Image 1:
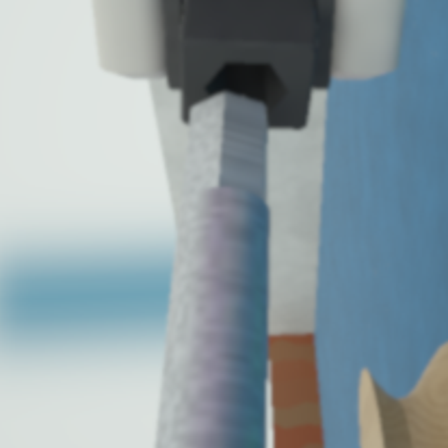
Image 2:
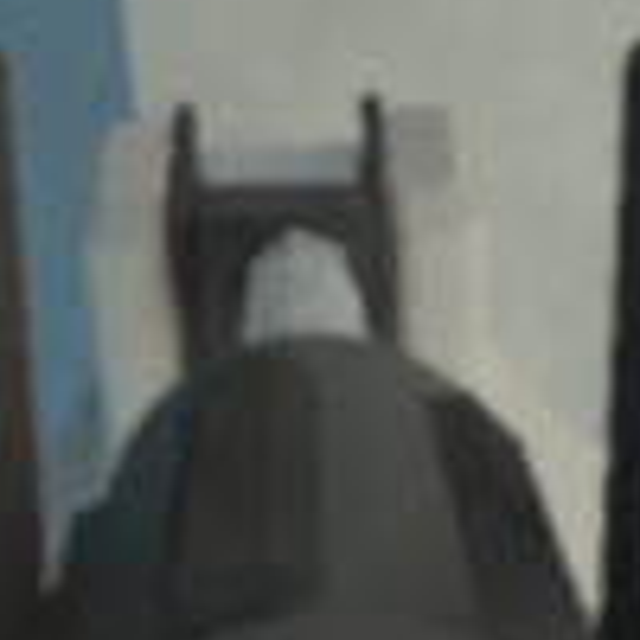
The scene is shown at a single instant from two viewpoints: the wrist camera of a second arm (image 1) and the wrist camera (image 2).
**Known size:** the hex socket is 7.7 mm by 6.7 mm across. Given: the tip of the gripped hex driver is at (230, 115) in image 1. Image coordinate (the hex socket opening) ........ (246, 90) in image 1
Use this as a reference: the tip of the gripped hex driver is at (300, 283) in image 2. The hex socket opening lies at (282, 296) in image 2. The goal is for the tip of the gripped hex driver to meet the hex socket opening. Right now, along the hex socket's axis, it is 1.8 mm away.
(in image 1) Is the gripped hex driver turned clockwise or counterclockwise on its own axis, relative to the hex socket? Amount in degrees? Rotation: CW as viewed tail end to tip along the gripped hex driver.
21 degrees clockwise
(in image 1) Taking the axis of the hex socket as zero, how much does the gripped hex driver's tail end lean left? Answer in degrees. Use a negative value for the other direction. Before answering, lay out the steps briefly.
Tip at (230, 115)
20 mm back along its center line: (217, 331)
If it were straight, that would be at (222, 322)
The difference has a component of 4.2 px left
At about 13.94 px/mm, that's 4.2 / 13.94 = 0.3 mm
Its tail end leans asin(0.3 / 20) = 1° that way, so its tip points right
Answer: 1
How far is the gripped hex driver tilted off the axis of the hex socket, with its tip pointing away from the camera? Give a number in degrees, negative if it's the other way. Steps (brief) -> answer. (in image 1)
Tip at (230, 115)
20 mm back along its center line: (217, 331)
If it were straight, that would be at (222, 322)
The difference has a component of 10.1 px away from the camera
At about 6.67 px/mm, that's 10.1 / 6.67 = 1.5 mm
Its tail end leans asin(1.5 / 20) = 4° that way, so its tip points towards the camera
Answer: -4
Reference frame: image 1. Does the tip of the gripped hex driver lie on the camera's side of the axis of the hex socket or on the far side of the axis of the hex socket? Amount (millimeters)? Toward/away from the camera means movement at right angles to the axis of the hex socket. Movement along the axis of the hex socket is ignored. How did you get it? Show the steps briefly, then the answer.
Image 1: tip at (230, 115), hex socket at (246, 90)
Image 2: tip at (300, 283), hex socket at (282, 296)
Let g be the gap along the axis, d the offset away from image 1's camera, and s the offset to the right in image 1
s ≈ -1.4 mm
In image 1 it looks 2.3 mm out along the axis: 0.71 g + 0.71 d + 0.01 s = 2.3
In image 2 it looks -1.0 mm out along the axis: 0.26 g - 0.96 d + 0.07 s = -1.0
Solving: g = 1.8 mm, d = 1.4 mm
Answer: 1.4 mm to the far side
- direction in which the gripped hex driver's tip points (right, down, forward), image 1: [0.03, -0.78, 0.62]
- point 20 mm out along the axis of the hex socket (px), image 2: (279, 384)
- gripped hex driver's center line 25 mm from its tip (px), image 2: (305, 364)
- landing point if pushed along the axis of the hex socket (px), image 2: (301, 276)
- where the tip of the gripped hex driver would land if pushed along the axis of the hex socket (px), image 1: (231, 100)
